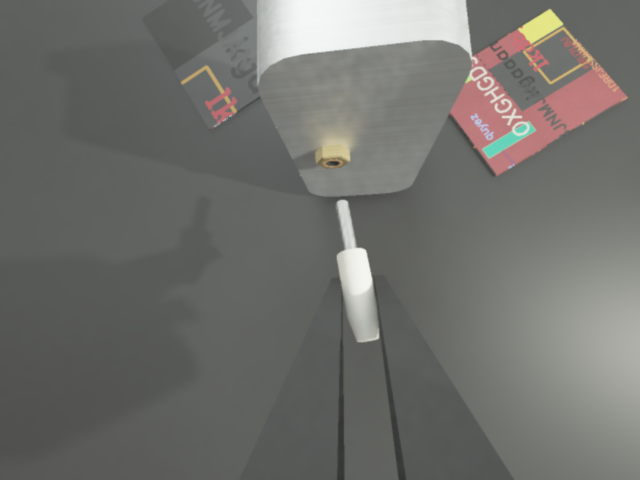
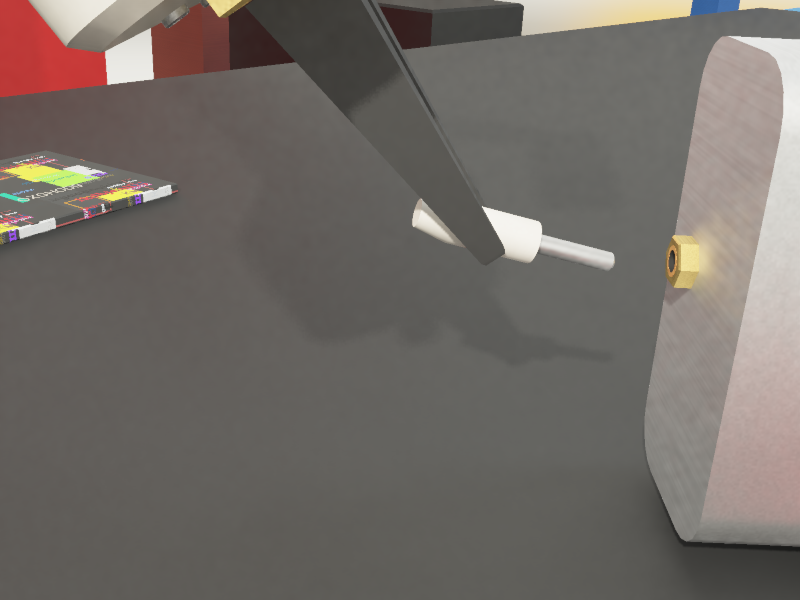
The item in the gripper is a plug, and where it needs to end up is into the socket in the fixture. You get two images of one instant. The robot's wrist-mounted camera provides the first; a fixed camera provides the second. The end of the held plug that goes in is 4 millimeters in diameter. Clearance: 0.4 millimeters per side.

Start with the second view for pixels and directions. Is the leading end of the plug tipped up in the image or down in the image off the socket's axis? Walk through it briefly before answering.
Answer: Leading end at [611, 262]
30 mm back along its center line: [477, 228]
If it were straight, that would be at [467, 255]
The difference has a component of 27.7 px up in the image
At about 4.93 px/mm, that's 27.7 / 4.93 = 5.6 mm
Its back end leans asin(5.6 / 30) = 11° that way, so its leading end points down in the image
So: Down
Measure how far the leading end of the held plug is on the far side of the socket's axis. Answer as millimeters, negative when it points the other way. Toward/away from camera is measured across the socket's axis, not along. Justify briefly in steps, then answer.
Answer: The second view: leading end at [611, 262], socket at [671, 261]
The first view: leading end at [341, 202], socket at [332, 163]
Let g be the gap along the axis, d the offset away from the second view's camera, and s the offset downward in the second view
s ≈ 0.9 mm
In the second view it looks 11.9 mm out along the axis: 0.96 g + 0.29 d = 11.9
In the first view it looks 2.2 mm across the axis (right is positive): -0.92 d + 0.4 s = 2.2
Solving: g = 13.0 mm, d = -2.0 mm
So: -2.0
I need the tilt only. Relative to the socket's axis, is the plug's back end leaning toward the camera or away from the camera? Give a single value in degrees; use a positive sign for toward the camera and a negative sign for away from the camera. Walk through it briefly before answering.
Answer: If it were straight, the plug would be seen about 77° from end-on
It's seen about 65° from end-on
Its back end leans 77 - 65 = 12° toward the camera, so its leading end points away from the camera
So: 12
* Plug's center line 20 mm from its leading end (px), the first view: [352, 260]
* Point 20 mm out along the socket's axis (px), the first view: [335, 223]
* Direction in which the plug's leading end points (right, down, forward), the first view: [-0.14, -0.91, 0.40]
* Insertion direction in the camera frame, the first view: [-0.03, -0.99, 0.15]
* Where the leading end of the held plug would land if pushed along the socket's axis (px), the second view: [674, 265]
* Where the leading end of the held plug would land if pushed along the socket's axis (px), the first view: [339, 163]
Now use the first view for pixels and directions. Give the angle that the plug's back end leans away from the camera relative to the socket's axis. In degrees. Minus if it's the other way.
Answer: -15
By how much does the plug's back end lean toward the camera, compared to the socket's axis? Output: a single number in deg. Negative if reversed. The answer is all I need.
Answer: 15
